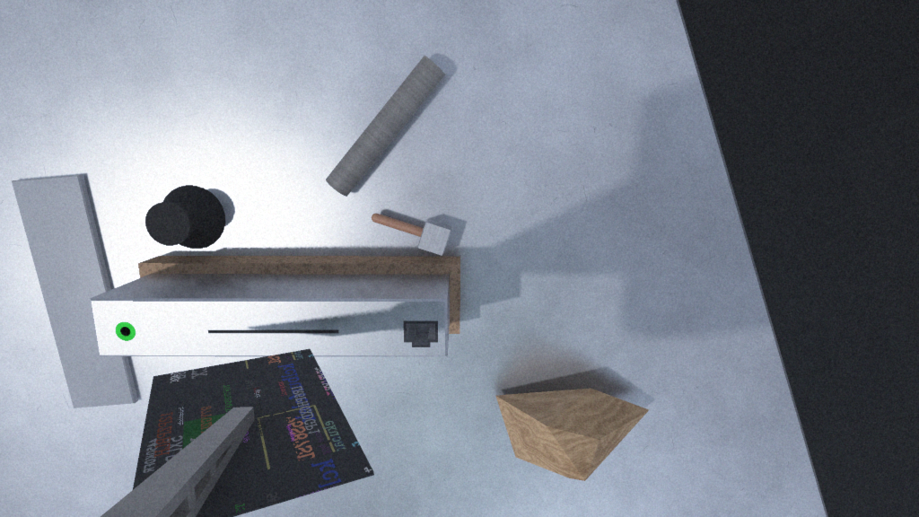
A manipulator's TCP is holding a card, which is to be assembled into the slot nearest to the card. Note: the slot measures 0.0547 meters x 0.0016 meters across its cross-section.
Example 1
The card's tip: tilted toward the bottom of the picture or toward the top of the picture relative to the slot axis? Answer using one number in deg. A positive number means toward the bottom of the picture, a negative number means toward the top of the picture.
-1
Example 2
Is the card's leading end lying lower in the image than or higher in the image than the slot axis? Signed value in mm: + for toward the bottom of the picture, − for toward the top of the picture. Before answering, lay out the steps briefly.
Tip at (236, 362), slot at (273, 331)
Gap along the axis ≈ 23.0 mm
Pushed straight in, it lands at (259, 340)
Its miss has a component of 8.5 px toward the bottom of the picture
Scale that way ≈ 2.26 px/mm
Offset = 8.5 / 2.26 = 3.8 mm
Answer: +3.8
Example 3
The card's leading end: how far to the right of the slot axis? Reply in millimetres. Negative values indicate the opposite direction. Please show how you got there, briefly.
Tip at (236, 362), slot at (273, 331)
Gap along the axis ≈ 23.0 mm
Pushed straight in, it lands at (259, 340)
Its miss has a component of 14.3 px to the left
Scale that way ≈ 2.39 px/mm
Offset = 14.3 / 2.39 = 6.0 mm
Answer: -6.0
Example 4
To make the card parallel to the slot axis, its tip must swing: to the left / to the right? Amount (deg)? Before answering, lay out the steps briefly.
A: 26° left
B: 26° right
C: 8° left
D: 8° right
Tip at (236, 362)
50 mm back along its center line: (247, 429)
If it were straight, that would be at (160, 435)
The difference has a component of 77.7 px to the right
At about 3.5 px/mm, that's 77.7 / 3.5 = 22.2 mm
Its rear end leans asin(22.2 / 50) = 26° that way, so its tip points to the left
Answer: B
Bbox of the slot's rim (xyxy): [209, 329, 337, 333]
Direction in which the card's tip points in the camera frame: [-0.45, -0.22, 0.87]
